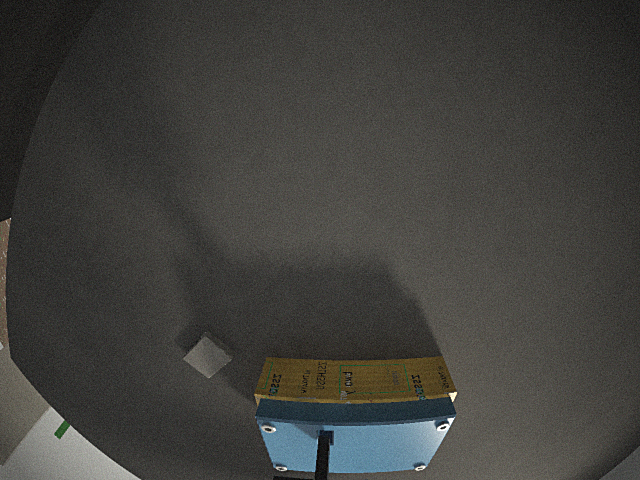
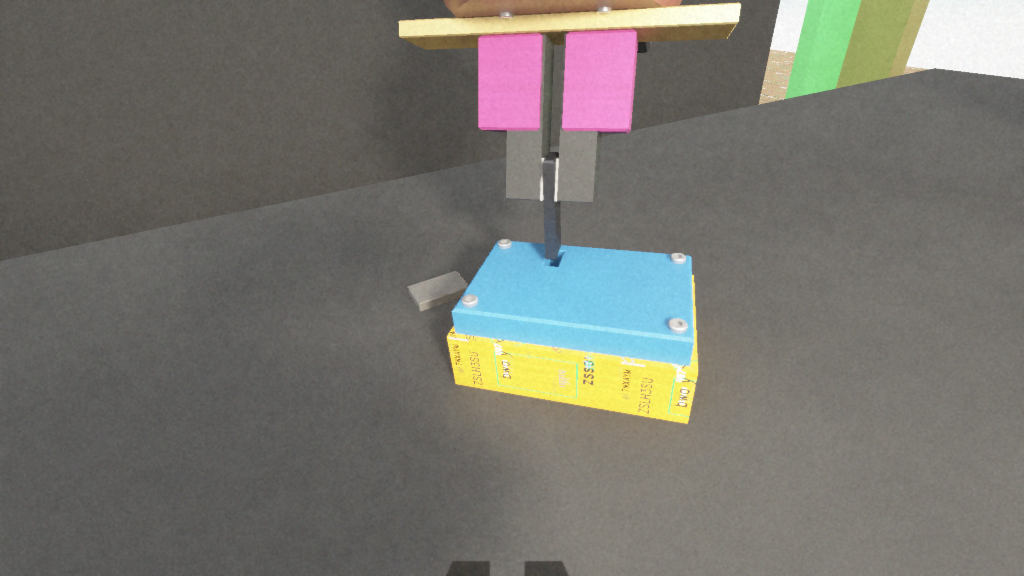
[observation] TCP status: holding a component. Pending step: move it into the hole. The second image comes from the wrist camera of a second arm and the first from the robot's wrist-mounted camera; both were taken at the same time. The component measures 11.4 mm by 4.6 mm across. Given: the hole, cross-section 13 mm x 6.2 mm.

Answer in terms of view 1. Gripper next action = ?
It's lined up and straight, so push it straight in.
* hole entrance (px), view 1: [325, 438]
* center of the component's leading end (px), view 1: [324, 440]
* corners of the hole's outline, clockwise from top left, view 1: [317, 430], [332, 431], [332, 444], [318, 444]
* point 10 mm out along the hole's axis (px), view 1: [323, 457]
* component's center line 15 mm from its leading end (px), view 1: [322, 469]
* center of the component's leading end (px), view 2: [553, 253]
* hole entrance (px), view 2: [553, 257]
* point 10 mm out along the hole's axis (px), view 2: [553, 237]
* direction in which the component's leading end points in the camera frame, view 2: [0.06, 0.84, 0.55]
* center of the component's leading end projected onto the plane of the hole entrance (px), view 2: [553, 257]
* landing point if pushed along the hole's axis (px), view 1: [324, 437]
